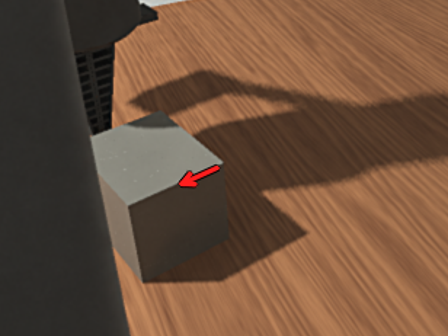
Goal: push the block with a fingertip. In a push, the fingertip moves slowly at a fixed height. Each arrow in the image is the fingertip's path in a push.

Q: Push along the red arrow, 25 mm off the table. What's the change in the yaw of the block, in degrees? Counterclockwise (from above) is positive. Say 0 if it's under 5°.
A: 0
